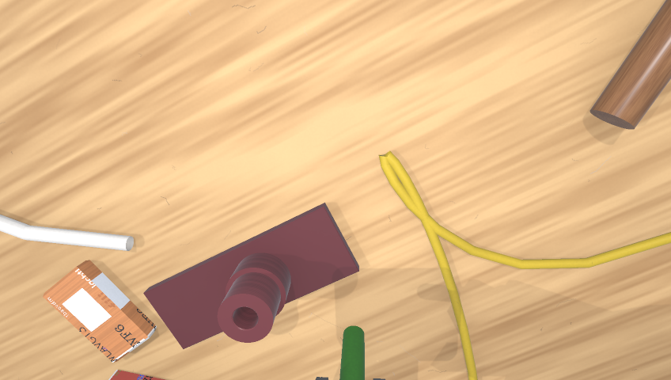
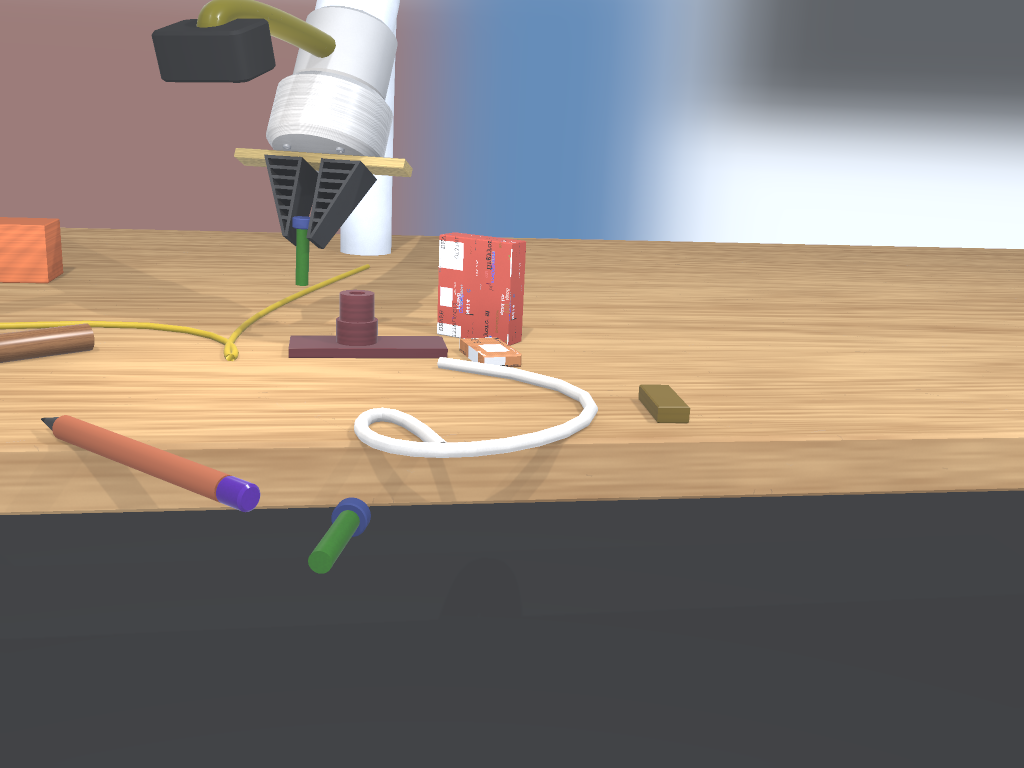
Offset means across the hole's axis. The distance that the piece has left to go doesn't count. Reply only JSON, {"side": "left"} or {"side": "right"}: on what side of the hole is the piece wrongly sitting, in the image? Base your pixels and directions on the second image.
{"side": "left"}
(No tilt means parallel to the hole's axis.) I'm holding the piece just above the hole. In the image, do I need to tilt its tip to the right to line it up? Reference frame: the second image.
Yes
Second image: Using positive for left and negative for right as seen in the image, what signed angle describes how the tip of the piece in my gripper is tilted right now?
2°
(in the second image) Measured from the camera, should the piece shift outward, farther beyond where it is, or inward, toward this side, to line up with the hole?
Inward
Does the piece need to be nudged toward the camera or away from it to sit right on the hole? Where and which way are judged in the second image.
Toward it
